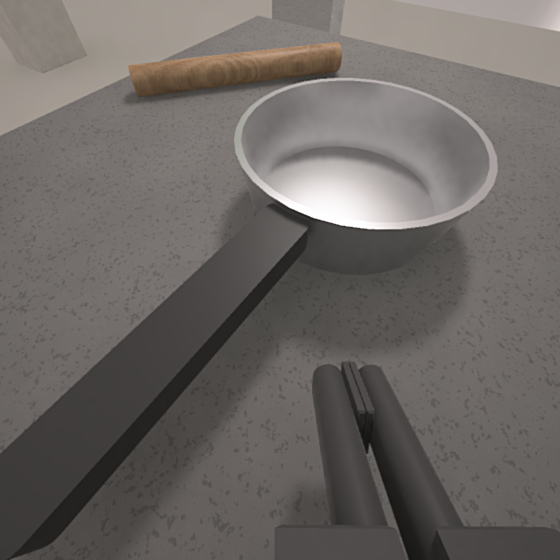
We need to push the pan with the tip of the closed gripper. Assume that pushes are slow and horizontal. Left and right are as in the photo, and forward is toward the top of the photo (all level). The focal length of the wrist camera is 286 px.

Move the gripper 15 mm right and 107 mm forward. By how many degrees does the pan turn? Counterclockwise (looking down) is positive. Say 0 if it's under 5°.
0
